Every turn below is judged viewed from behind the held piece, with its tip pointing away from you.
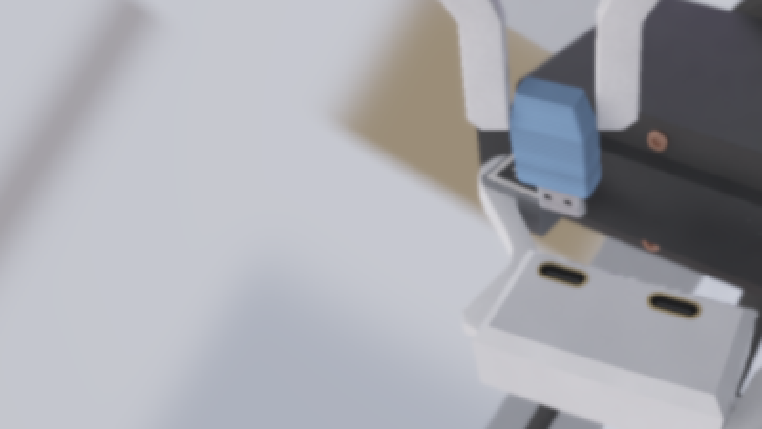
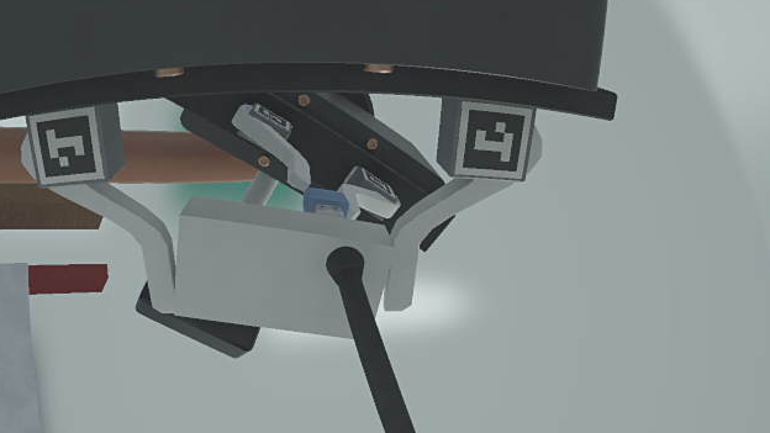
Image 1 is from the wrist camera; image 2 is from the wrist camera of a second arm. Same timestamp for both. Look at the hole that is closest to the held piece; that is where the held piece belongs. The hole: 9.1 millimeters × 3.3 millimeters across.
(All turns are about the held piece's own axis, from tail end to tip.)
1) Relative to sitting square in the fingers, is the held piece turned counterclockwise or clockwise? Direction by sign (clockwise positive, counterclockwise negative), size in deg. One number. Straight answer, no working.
23.7

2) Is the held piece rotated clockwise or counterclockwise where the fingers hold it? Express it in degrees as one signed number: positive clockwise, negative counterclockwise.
23.7
